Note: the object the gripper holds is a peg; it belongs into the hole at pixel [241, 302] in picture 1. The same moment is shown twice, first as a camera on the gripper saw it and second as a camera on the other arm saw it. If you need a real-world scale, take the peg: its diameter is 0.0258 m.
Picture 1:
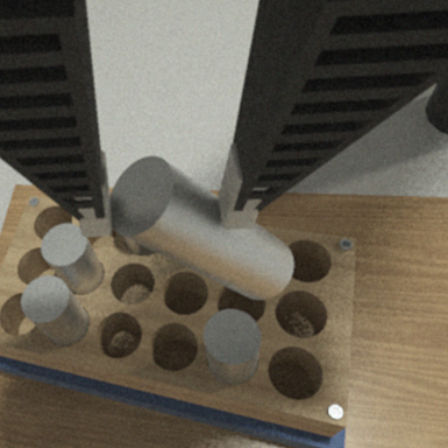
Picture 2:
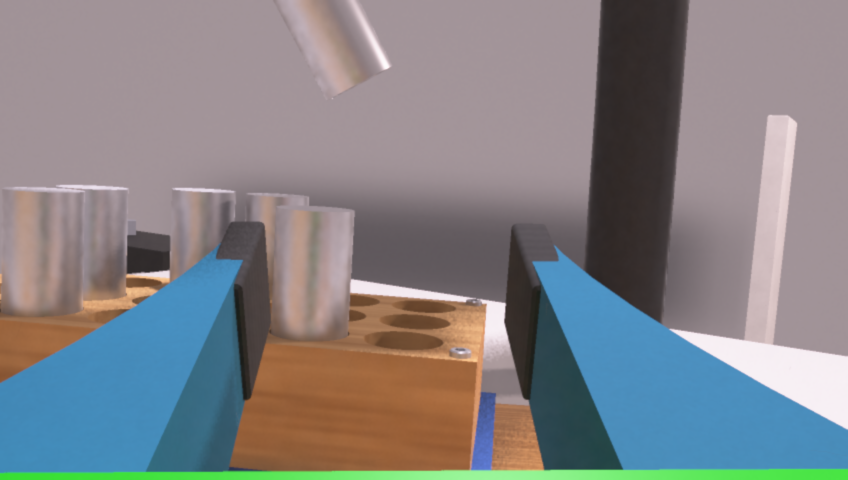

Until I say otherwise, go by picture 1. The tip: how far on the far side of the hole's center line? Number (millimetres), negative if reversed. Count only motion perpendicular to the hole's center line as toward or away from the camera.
-16

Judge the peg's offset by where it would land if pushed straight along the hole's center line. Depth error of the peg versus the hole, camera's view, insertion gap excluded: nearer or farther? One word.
nearer

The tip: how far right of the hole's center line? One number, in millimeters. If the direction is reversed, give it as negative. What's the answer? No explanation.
8

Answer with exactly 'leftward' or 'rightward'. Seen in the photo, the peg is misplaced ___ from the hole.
rightward

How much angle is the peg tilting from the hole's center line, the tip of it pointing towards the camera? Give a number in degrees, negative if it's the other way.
-8

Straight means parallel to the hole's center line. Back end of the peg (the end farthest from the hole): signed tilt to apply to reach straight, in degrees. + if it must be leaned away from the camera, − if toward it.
8°

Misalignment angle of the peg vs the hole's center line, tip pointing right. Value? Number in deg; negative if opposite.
30
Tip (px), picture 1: (262, 267)
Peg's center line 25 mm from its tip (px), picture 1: (228, 247)
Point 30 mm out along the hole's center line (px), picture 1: (241, 282)
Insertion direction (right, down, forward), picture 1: [0.20, 0.49, 0.85]
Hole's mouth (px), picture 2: (330, 314)
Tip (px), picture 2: (359, 83)
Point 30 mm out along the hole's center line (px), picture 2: (334, 235)
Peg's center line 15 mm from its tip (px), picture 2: (338, 43)
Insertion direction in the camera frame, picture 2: [-0.06, 0.99, 0.10]
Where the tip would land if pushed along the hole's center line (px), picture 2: (346, 324)
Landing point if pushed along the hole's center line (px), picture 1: (254, 332)
